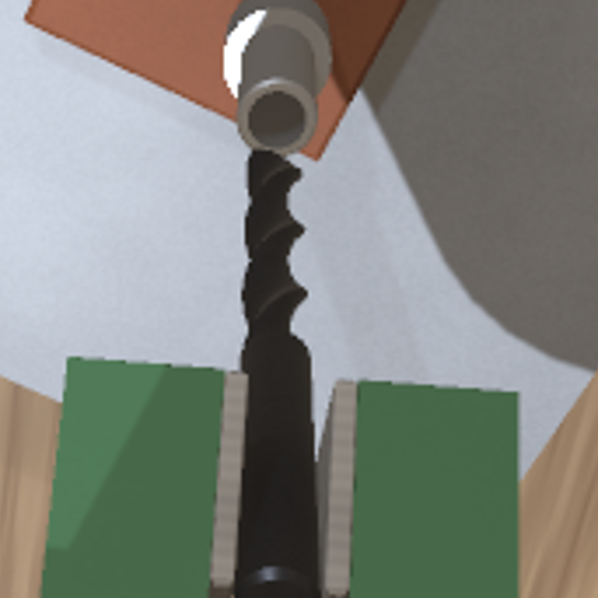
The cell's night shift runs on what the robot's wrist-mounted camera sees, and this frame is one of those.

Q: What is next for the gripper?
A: It's lined up and straight, so push it straight in.
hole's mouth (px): [277, 120]
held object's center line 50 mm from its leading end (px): [275, 386]
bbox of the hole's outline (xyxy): [247, 91, 306, 148]
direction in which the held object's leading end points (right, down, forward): [0.08, -0.54, 0.84]
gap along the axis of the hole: 14.7 mm
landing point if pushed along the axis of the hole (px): [274, 119]
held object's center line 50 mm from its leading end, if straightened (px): [272, 382]
